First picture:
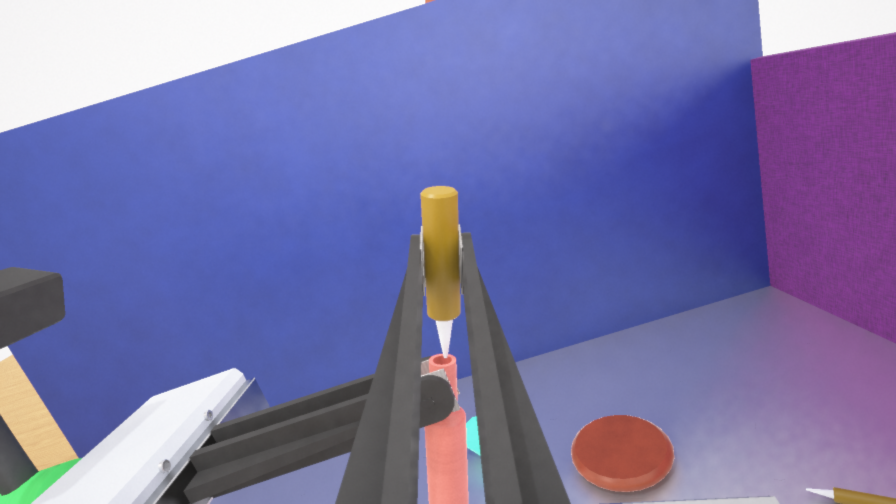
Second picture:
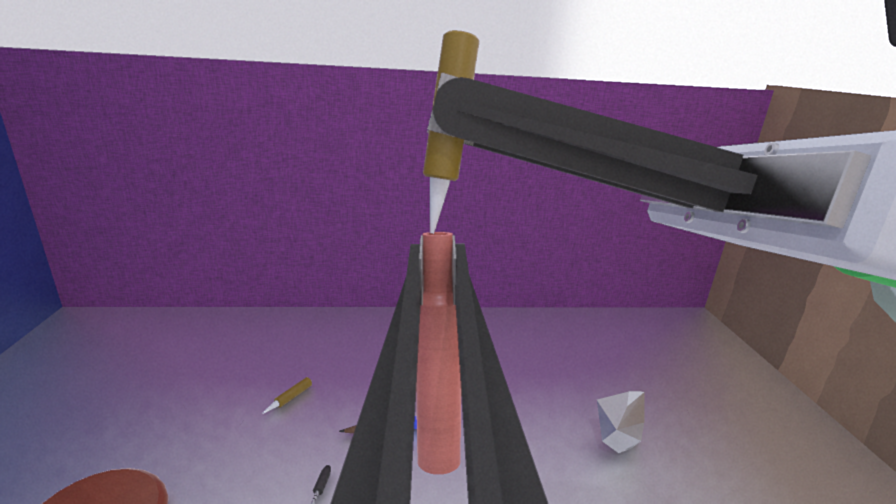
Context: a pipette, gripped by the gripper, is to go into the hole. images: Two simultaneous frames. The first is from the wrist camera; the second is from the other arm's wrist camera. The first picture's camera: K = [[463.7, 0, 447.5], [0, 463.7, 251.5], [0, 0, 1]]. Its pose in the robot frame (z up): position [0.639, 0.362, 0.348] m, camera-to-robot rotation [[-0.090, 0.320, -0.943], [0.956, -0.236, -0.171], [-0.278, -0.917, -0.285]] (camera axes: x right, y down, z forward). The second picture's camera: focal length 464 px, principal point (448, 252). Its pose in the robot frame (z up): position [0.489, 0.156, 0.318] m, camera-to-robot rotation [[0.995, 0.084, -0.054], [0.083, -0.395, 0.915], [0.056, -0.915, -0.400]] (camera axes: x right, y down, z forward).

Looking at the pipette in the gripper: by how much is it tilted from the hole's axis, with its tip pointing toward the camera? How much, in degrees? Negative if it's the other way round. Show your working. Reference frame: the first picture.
Tip at (445, 357)
50 mm back along its center line: (441, 244)
If it were straight, that would be at (440, 238)
The difference has a component of 4.6 px toward the camera
At about 0.59 px/mm, that's 4.6 / 0.59 = 7.8 mm
Its tail end leans asin(7.8 / 50) = 9° that way, so its tip points away from the camera
Answer: -9

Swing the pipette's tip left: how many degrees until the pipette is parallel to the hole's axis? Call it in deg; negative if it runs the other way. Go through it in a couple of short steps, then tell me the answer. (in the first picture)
Tip at (445, 357)
50 mm back along its center line: (441, 244)
If it were straight, that would be at (440, 238)
The difference has a component of 0.1 px right
At about 2.65 px/mm, that's 0.1 / 2.65 = 0.0 mm
Its tail end leans asin(0.0 / 50) = 0° that way
Answer: 0

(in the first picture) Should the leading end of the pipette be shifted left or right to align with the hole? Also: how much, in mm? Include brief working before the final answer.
Tip at (445, 357), hole at (442, 360)
Gap along the axis ≈ 0.2 mm
Pushed straight in, it lands at (445, 357)
Its miss has a component of 3.4 px right
Scale that way ≈ 2.44 px/mm
Offset = 3.4 / 2.44 = 1.4 mm
Answer: Left, 1.4 mm
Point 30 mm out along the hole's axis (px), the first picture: (439, 290)
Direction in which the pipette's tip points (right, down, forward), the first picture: [0.03, 0.92, 0.39]
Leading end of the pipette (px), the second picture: (431, 232)
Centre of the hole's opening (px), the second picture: (437, 233)
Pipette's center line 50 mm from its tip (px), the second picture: (452, 96)
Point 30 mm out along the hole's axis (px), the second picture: (437, 151)
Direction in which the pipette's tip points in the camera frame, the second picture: [-0.15, 0.98, 0.16]
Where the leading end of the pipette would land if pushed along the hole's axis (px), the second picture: (431, 233)
